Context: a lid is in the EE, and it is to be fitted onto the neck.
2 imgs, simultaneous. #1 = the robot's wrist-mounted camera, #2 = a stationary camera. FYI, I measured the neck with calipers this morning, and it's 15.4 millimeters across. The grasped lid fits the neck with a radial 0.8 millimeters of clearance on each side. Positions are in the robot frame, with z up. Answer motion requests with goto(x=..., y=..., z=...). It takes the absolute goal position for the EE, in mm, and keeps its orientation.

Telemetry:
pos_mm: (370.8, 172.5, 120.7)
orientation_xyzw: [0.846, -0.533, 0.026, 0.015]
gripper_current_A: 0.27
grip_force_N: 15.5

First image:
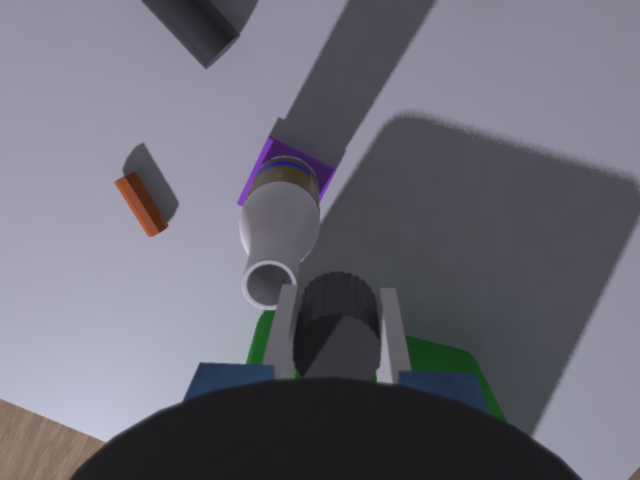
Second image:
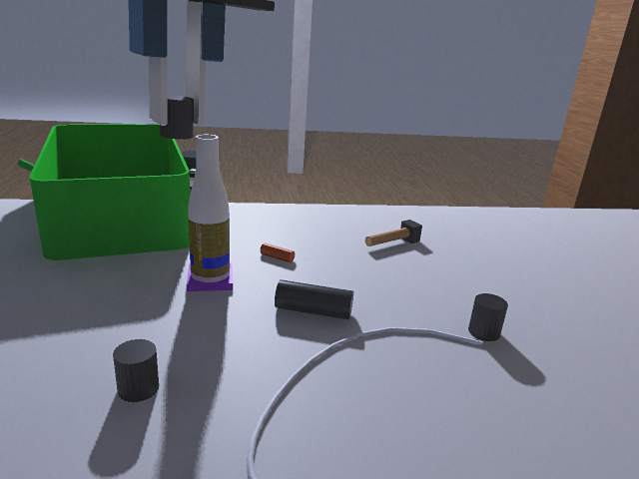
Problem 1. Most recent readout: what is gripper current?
0.27 A
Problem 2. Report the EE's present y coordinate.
172.5
